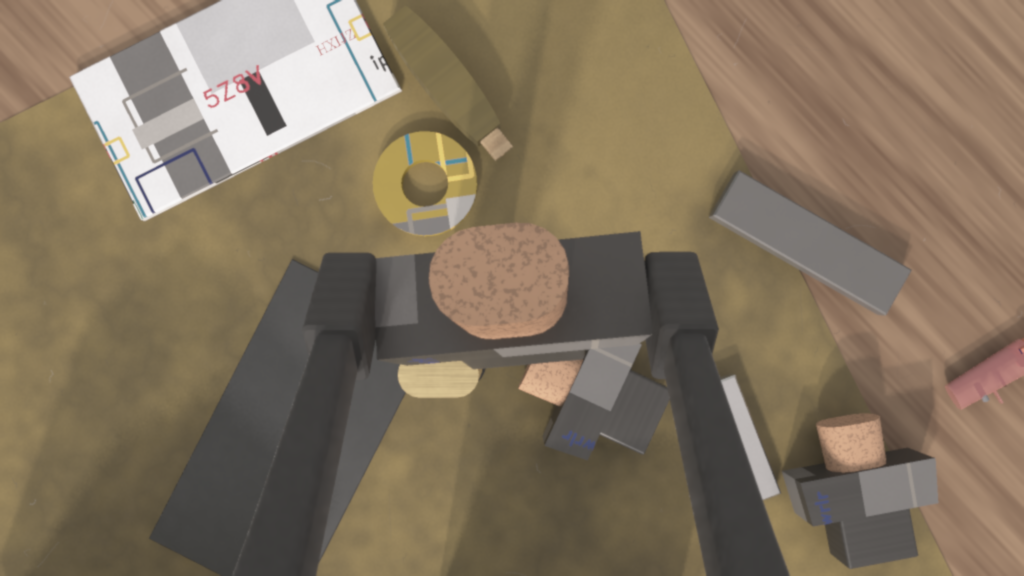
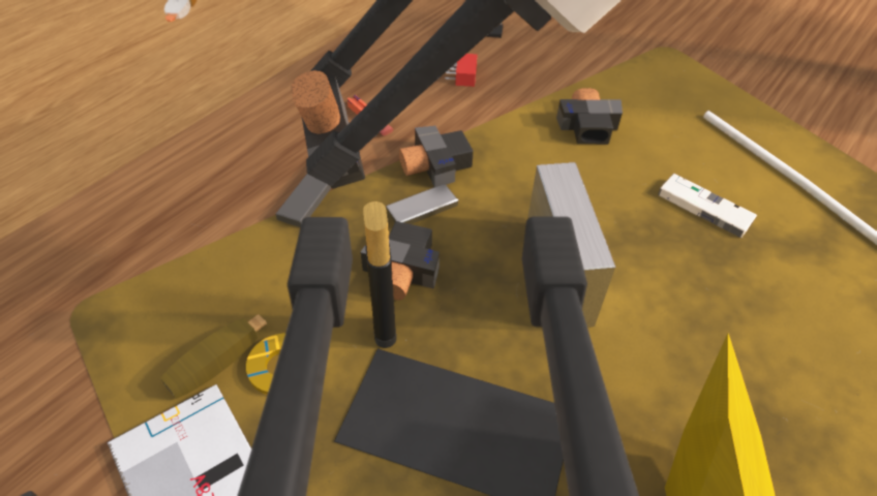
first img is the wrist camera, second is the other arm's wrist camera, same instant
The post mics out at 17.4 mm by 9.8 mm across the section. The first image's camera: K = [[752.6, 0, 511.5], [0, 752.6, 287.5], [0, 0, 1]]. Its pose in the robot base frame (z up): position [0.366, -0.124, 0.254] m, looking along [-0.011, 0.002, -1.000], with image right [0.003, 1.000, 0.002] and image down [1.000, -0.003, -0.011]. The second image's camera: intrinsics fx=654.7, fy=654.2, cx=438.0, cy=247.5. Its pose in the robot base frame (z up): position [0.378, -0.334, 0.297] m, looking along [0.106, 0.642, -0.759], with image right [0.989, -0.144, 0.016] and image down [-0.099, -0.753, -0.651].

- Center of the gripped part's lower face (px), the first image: x=524, y=326
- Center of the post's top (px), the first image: x=438, y=374
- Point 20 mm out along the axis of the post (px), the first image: x=428, y=385
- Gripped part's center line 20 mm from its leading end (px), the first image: x=514, y=307
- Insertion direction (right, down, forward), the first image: [0.00, 0.01, 1.00]
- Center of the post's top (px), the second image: x=375, y=215
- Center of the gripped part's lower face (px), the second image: x=344, y=165
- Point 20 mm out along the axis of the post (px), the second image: x=372, y=182
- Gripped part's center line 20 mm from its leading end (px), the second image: x=330, y=133
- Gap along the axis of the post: 14.1 mm
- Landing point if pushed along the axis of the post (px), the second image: x=347, y=188
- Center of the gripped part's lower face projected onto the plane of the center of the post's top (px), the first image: x=522, y=323

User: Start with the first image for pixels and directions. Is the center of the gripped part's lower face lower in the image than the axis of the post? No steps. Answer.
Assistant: No

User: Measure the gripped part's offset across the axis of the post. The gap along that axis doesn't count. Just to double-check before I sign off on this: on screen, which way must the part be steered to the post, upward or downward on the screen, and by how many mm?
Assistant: Downward, 10.9 mm

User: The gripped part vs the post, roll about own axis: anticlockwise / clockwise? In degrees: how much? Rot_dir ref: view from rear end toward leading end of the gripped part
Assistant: 5 deg anticlockwise

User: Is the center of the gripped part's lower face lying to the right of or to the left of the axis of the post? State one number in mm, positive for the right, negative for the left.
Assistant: 18.1

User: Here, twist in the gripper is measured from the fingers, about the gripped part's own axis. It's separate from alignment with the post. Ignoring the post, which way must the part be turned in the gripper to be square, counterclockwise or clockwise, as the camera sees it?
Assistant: It must be turned clockwise in the gripper.

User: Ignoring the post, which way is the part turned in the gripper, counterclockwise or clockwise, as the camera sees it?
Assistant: It's turned counterclockwise in the gripper.

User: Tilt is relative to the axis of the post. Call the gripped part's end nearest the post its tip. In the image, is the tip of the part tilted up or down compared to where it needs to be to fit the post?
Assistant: down

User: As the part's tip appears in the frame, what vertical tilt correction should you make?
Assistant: Tip tilted up

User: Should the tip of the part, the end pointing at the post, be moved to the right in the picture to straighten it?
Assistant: No

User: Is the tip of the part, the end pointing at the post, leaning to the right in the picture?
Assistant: Yes
